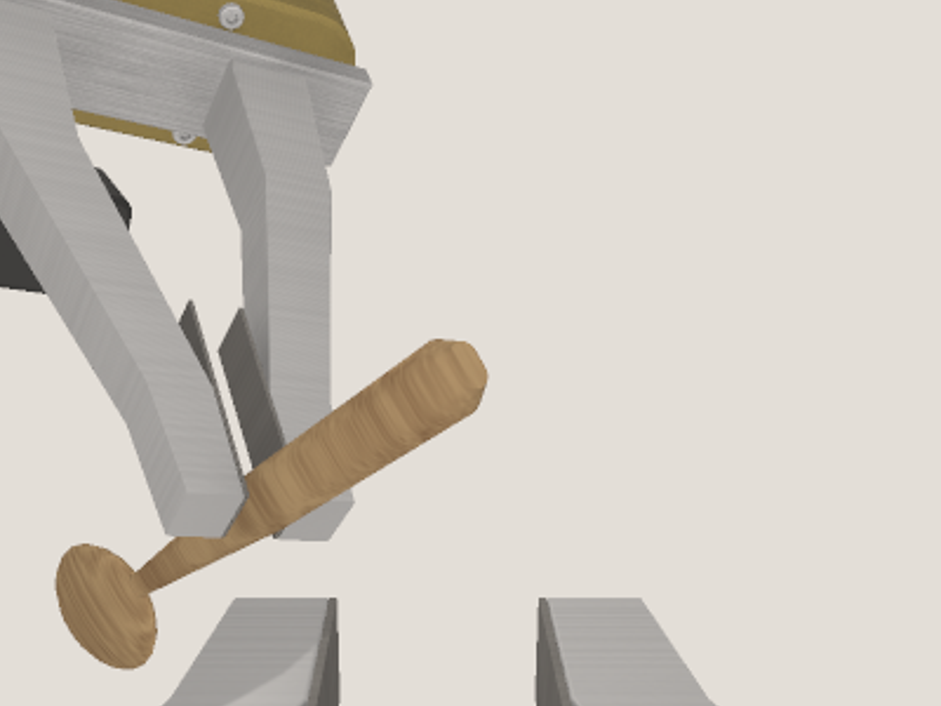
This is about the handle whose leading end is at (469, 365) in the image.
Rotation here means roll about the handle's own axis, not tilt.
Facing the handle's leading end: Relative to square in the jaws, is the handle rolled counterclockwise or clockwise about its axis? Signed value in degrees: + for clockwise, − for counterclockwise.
-28.5
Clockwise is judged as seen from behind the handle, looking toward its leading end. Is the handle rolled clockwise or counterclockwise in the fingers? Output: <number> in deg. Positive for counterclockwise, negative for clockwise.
-28.5
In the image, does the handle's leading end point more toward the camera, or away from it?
Toward
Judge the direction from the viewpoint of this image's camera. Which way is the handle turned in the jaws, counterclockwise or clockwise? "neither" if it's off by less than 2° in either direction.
Counterclockwise
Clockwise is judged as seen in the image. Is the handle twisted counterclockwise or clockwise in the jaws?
Counterclockwise
